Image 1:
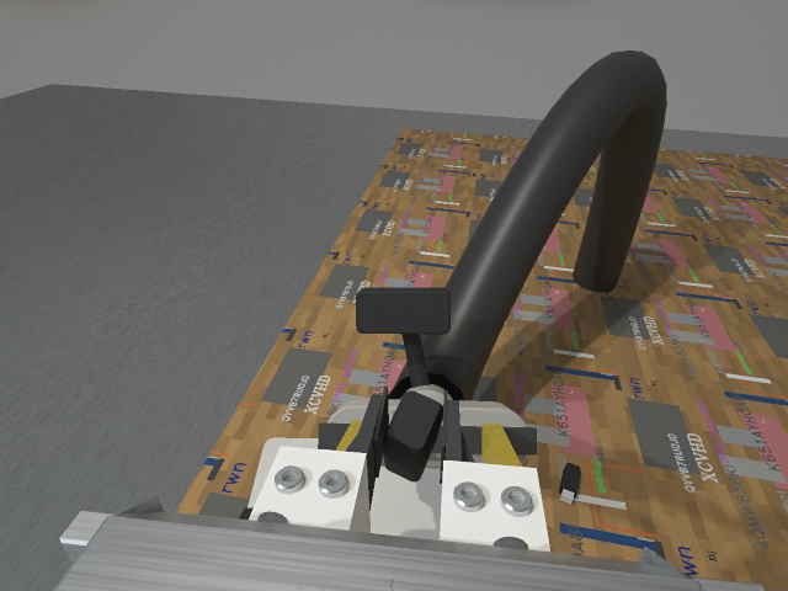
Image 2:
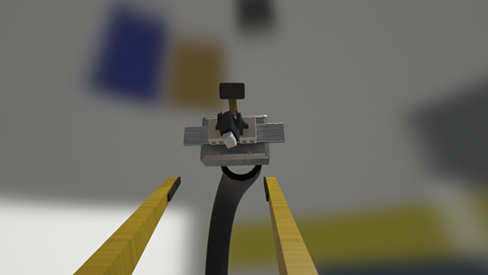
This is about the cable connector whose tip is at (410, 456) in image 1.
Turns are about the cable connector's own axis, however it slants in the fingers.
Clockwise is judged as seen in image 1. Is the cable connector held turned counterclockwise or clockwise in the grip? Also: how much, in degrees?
clockwise, 19.1 degrees

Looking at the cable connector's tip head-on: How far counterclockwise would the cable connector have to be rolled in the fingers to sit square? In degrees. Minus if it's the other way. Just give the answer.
-19.1

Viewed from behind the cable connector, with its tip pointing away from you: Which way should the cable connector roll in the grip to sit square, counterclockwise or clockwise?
counterclockwise
